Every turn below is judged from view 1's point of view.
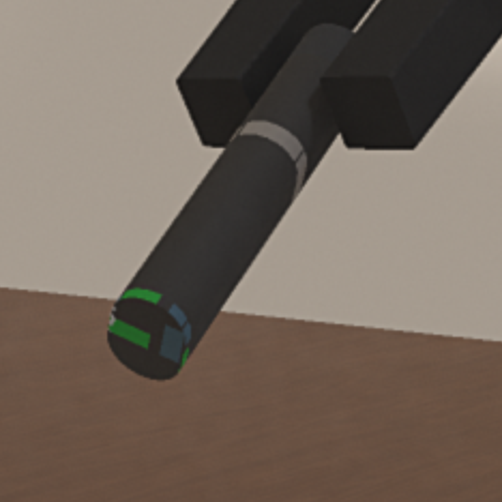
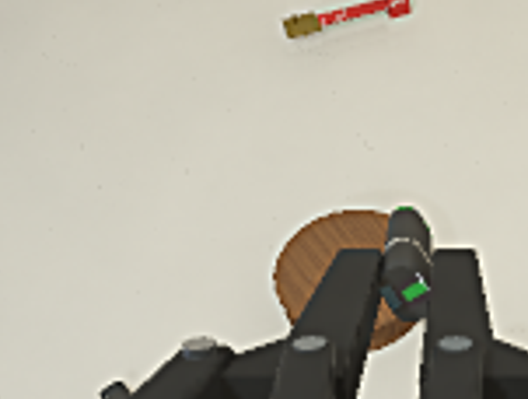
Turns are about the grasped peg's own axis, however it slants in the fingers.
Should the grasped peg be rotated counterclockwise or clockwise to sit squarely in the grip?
Counterclockwise
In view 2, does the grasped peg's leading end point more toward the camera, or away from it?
Away
